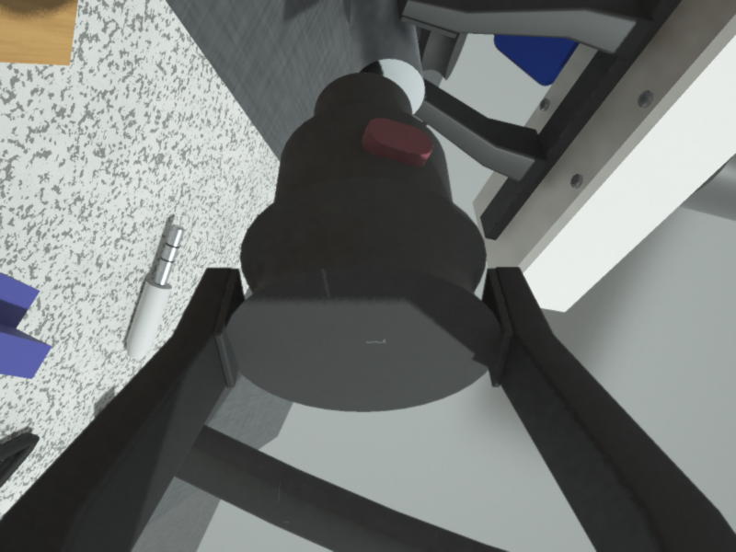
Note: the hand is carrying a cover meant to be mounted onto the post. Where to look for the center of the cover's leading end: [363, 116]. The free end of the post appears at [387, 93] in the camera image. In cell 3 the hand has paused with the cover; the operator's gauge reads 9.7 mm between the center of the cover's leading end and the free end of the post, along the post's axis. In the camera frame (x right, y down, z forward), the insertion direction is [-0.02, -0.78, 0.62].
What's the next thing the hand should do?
Shift the cover 7 mm right. Then push it straight on.
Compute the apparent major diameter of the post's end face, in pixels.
74 px
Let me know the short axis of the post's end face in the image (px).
65 px
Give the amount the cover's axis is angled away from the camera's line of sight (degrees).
35.3°
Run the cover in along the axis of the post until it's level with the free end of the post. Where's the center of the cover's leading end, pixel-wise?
[362, 95]
